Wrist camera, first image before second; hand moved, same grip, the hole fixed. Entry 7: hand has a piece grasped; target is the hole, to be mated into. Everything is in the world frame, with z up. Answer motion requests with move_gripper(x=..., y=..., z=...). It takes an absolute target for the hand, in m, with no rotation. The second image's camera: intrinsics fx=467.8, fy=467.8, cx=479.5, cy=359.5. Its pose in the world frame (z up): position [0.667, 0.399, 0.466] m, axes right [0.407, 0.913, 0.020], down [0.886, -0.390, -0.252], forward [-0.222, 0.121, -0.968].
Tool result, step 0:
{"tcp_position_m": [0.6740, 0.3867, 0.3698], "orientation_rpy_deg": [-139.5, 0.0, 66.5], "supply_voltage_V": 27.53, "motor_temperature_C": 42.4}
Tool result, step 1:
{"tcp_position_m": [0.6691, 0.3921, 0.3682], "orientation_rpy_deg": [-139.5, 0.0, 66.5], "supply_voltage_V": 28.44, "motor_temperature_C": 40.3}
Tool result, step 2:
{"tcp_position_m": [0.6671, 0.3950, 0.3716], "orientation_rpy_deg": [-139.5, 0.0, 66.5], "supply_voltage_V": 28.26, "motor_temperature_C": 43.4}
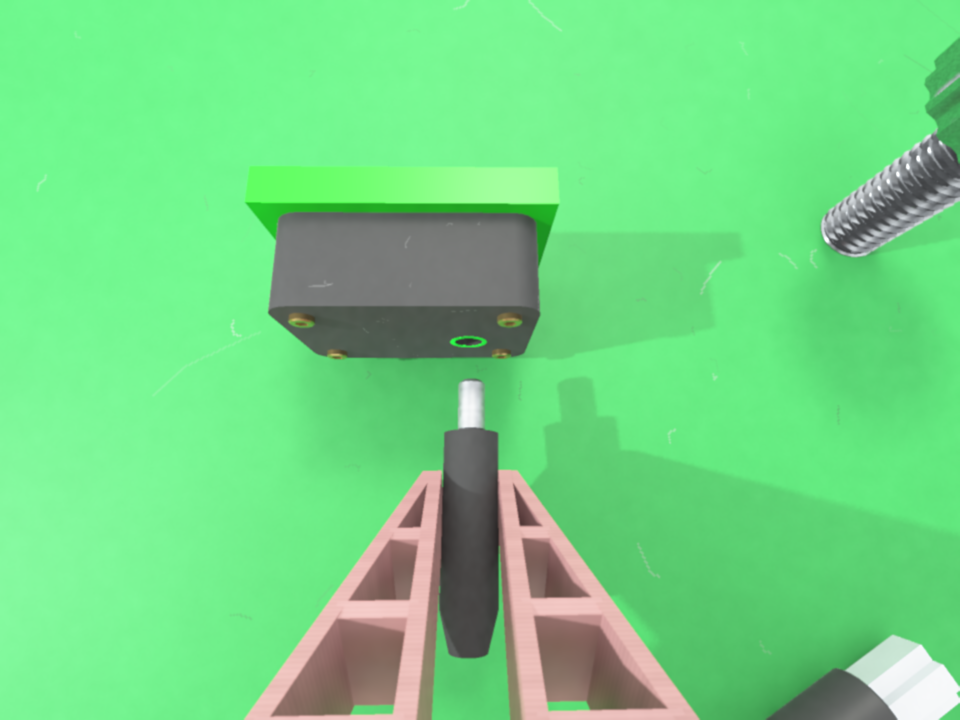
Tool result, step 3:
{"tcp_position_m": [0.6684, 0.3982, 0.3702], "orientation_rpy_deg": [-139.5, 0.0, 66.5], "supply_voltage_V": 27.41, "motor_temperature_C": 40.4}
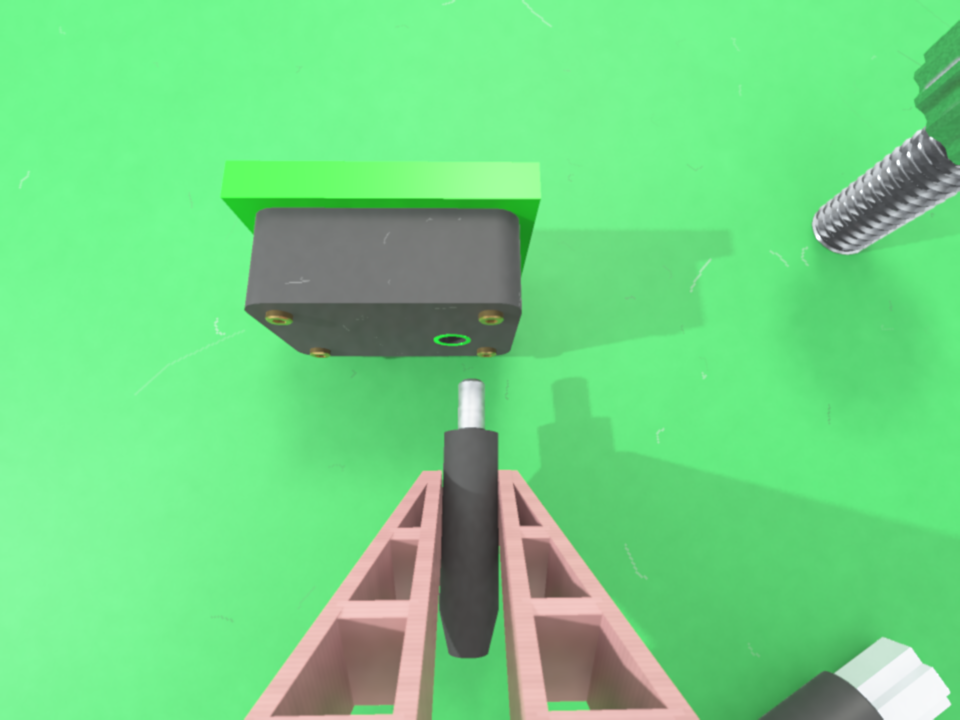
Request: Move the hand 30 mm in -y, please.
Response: move_gripper(x=0.6684, y=0.3682, z=0.3702)

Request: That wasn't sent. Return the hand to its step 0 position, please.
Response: move_gripper(x=0.6740, y=0.3867, z=0.3698)
